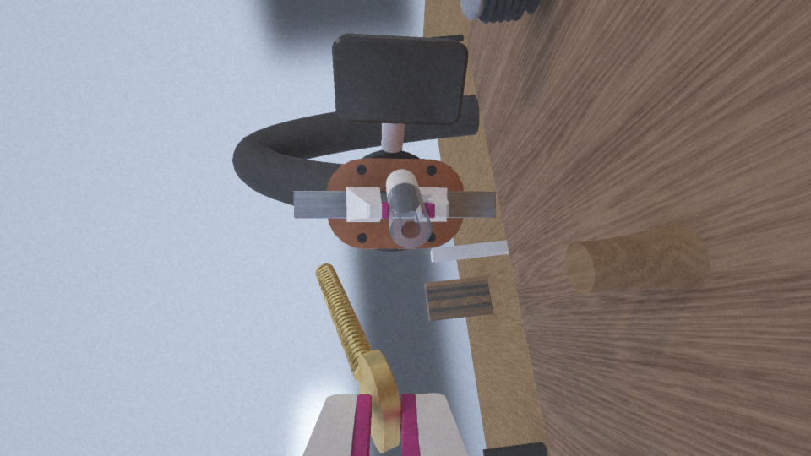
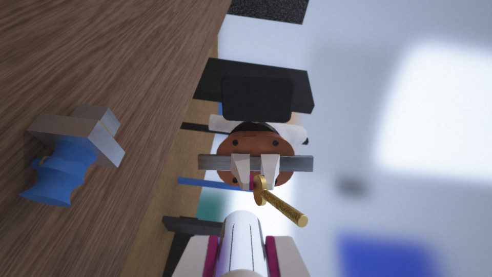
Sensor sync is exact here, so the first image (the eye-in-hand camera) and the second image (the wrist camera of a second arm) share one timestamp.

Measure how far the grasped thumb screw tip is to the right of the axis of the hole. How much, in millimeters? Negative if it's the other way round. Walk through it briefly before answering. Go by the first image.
Tip at (324, 271), hole at (411, 230)
Gap along the axis ≈ 13.2 mm
Pushed straight in, it lands at (330, 245)
Its miss has a component of 79.9 px to the left
Scale that way ≈ 3.47 px/mm
Offset = 79.9 / 3.47 = 23.0 mm
Answer: -23.0
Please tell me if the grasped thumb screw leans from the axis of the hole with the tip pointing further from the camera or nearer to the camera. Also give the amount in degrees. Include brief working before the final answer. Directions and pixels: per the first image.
If it were straight, the grasped thumb screw would be seen about 35° from end-on
It's seen about 37° from end-on
Its tail end leans 37 - 35 = 2° further from the camera, so its tip points nearer to the camera
Answer: Nearer, 2°
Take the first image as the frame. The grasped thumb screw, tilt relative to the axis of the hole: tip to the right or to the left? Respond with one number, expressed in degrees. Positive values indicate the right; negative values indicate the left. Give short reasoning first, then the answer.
Tip at (324, 271)
30 mm back along its center line: (362, 360)
If it were straight, that would be at (301, 368)
The difference has a component of 59.6 px to the right
At about 5.67 px/mm, that's 59.6 / 5.67 = 10.5 mm
Its tail end leans asin(10.5 / 30) = 20° that way, so its tip points to the left
Answer: -20
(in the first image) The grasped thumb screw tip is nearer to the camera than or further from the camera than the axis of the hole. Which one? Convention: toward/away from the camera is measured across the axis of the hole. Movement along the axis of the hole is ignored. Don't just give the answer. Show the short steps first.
The first image: tip at (324, 271), hole at (411, 230)
The second image: tip at (303, 221), hole at (241, 228)
Let g be the gap along the axis, d the offset away from the first image's camera, and s the offset to the right in the first image
s ≈ -23.0 mm
In the first image it looks 5.8 mm out along the axis: 0.47 g + 0.85 d + 0.22 s = 5.8
In the second image it looks 2.4 mm out along the axis: 0.5 g - 0.86 d - 0.03 s = 2.4
Solving: g = 13.0 mm, d = 5.6 mm
Answer: Further
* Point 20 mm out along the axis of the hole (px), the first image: (419, 269)
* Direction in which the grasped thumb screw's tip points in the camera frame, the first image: [-0.42, -0.45, 0.79]
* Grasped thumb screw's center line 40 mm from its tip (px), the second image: (258, 189)
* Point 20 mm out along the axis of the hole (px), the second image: (242, 201)
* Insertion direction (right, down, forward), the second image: [0.02, 0.10, -0.99]
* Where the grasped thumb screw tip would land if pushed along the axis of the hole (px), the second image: (315, 243)
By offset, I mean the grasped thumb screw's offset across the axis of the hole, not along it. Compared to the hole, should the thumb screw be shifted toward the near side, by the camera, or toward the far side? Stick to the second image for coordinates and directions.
Toward the near side, 11.6 mm.
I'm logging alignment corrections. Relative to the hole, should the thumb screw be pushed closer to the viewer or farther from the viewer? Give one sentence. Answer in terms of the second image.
It should be pushed closer to the viewer.
